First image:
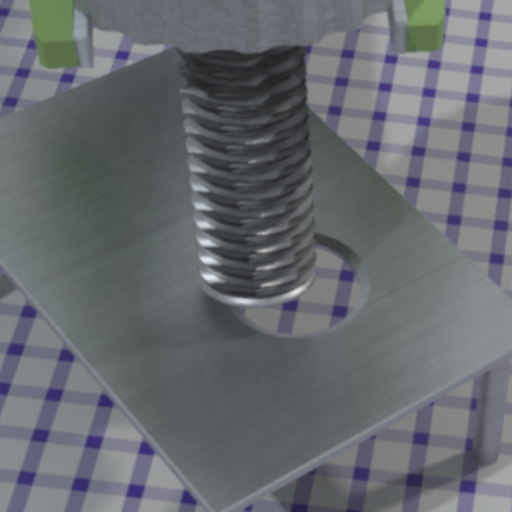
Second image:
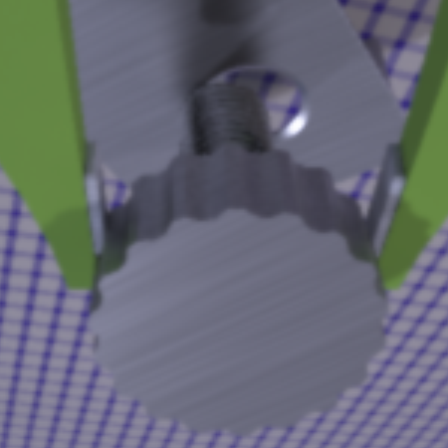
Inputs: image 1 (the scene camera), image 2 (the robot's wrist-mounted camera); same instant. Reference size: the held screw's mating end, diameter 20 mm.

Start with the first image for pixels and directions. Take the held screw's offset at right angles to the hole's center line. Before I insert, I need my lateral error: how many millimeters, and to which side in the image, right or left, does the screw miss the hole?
6.3 mm, left
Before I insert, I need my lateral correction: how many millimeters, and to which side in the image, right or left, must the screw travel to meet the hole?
6.3 mm, right
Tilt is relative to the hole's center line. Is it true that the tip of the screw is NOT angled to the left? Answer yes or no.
yes
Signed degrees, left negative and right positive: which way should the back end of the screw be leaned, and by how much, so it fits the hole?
+2°
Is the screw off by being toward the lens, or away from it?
Toward the lens, 1.3 mm.
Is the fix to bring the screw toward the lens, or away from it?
Away from the lens, 1.3 mm.
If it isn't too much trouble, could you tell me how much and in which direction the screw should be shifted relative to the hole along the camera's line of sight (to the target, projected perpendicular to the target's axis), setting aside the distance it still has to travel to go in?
1.3 mm away from the camera
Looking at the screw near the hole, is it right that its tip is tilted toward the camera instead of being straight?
Yes
